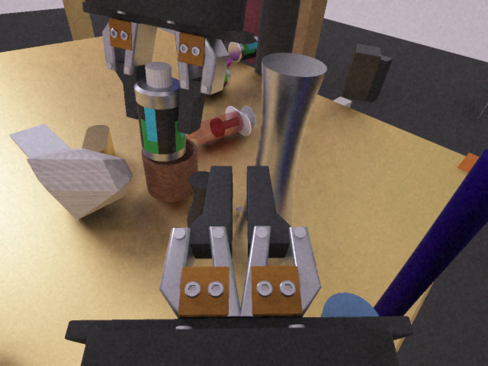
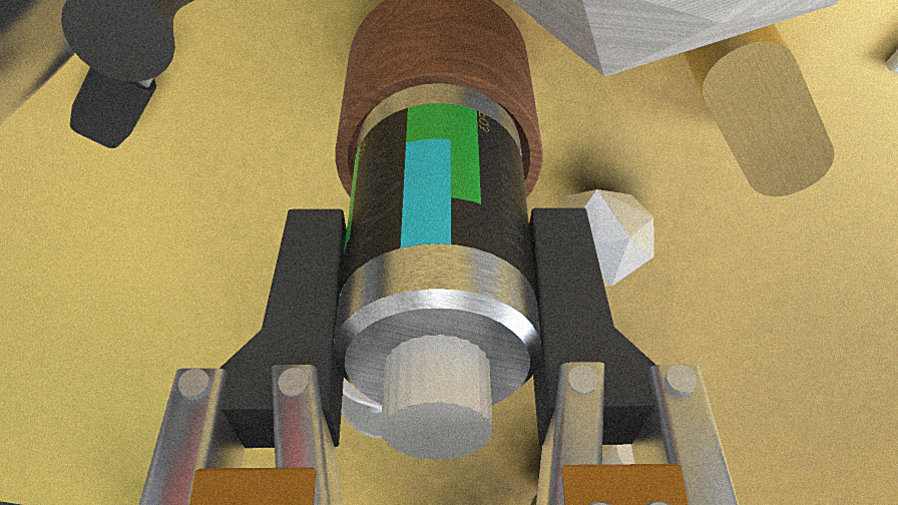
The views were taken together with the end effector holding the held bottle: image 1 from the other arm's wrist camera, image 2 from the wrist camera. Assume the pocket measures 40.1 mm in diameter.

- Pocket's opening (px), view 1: (169, 149)
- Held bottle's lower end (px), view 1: (164, 151)
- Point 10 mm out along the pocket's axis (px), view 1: (168, 139)
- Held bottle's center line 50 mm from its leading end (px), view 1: (160, 91)
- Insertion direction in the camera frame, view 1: [-0.08, 0.76, 0.65]
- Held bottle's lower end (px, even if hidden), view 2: (439, 145)
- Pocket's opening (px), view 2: (439, 163)
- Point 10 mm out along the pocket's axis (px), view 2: (439, 193)
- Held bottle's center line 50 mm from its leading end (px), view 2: (437, 336)
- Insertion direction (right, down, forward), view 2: [-0.01, -0.70, 0.71]
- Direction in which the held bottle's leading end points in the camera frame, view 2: [0.00, -0.73, 0.68]
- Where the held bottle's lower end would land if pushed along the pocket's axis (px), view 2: (438, 137)
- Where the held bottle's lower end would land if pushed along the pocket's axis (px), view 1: (165, 154)
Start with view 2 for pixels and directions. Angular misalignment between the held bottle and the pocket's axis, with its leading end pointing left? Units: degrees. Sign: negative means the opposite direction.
-0.6
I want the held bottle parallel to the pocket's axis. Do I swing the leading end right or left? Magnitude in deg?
Left, 0.6°
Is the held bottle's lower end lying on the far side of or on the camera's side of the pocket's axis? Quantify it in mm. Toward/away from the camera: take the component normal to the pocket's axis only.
Camera's side, 7 mm
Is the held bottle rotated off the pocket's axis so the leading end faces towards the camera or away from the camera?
Towards
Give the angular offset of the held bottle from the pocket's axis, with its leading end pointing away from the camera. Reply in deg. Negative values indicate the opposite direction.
-2.2
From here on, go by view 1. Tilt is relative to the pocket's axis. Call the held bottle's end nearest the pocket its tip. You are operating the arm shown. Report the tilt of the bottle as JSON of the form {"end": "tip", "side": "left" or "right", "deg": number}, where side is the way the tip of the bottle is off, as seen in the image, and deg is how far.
{"end": "tip", "side": "left", "deg": 1.7}
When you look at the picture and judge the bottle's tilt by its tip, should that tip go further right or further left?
The tip should go further right.
